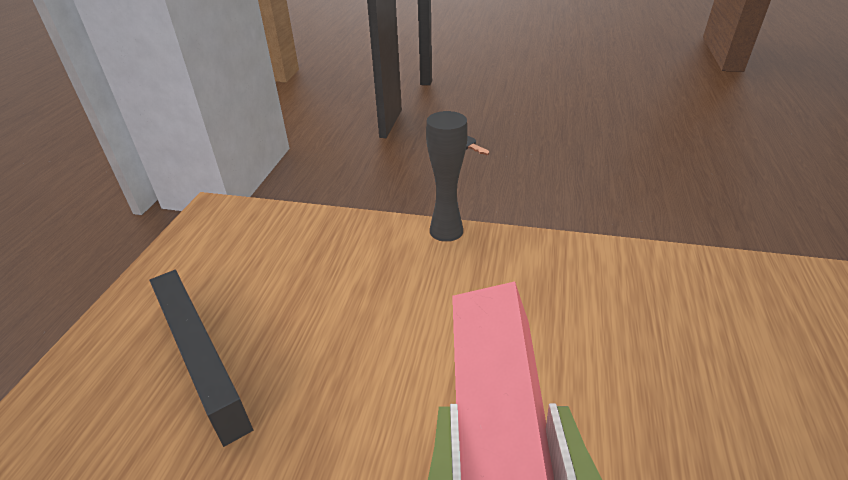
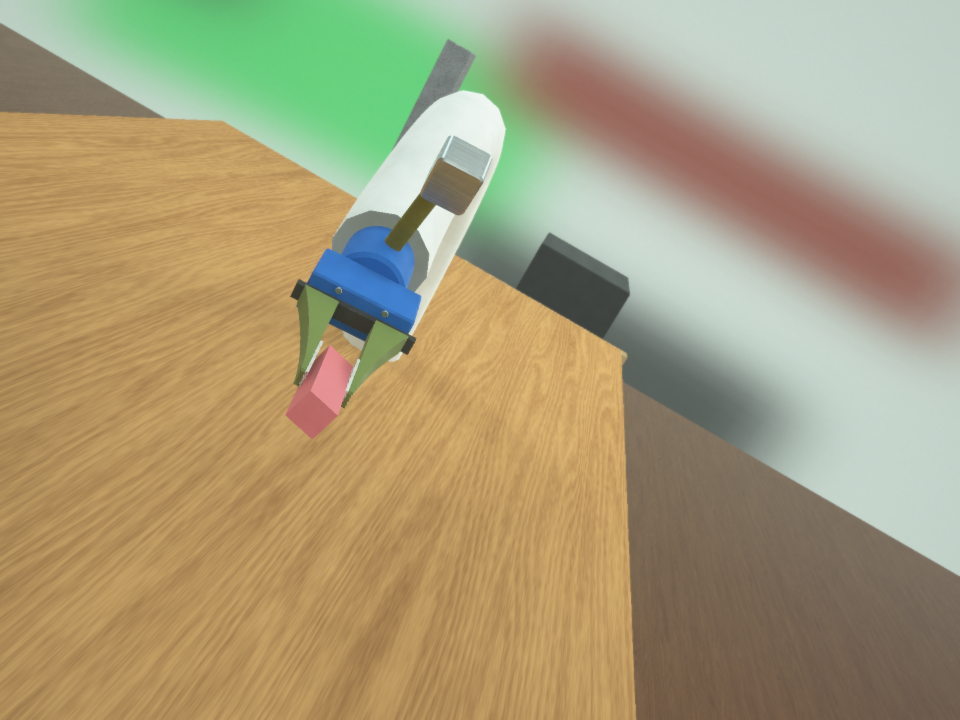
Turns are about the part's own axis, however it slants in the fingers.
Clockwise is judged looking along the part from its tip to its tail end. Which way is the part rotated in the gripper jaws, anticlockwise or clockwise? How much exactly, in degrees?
18° clockwise

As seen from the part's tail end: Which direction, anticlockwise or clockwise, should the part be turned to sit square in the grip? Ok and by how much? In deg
18° clockwise
